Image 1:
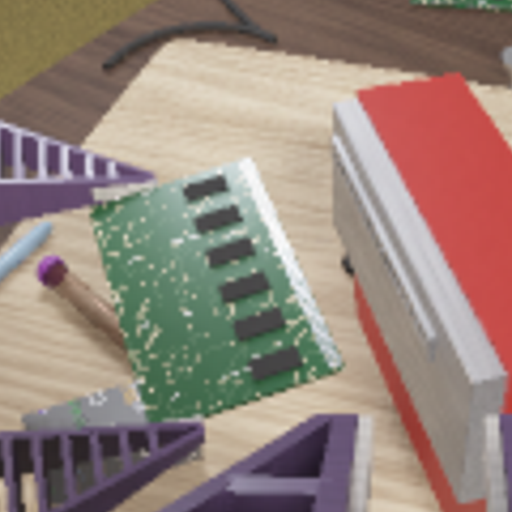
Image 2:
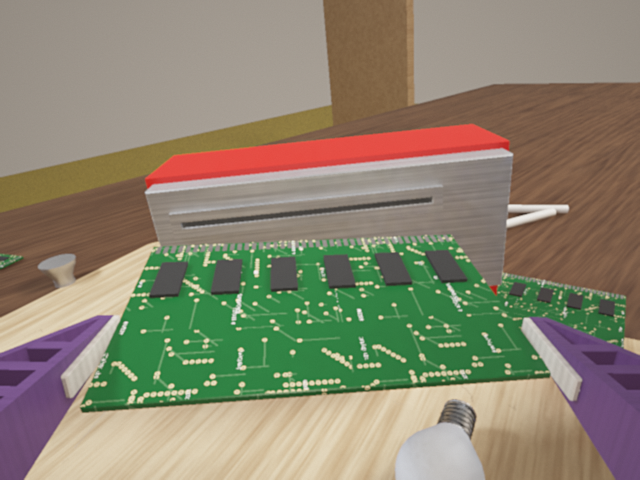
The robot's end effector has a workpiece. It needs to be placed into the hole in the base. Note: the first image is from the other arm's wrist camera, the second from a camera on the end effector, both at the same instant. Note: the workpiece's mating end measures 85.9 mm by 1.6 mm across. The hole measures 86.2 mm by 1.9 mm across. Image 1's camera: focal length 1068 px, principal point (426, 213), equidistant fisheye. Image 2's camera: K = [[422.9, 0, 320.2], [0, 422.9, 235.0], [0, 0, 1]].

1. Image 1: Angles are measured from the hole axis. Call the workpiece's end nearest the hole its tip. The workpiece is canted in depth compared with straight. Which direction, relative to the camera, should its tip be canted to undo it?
Away from the camera
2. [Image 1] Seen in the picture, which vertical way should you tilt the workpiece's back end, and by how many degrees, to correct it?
Up, 7°
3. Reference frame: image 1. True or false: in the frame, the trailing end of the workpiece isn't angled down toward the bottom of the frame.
False
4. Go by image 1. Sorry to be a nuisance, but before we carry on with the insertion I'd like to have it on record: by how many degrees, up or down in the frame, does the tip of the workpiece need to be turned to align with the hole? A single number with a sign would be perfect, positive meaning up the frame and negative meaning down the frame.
-7°
